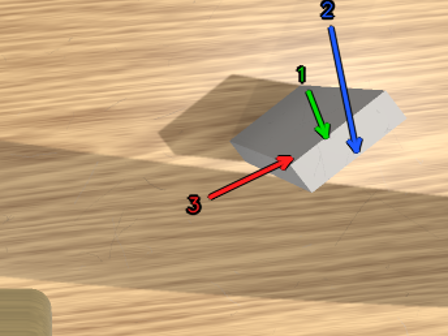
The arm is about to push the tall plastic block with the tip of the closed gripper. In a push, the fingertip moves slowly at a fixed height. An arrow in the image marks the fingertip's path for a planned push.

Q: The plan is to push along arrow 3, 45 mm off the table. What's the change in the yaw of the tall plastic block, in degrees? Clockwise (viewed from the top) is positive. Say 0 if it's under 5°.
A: -20
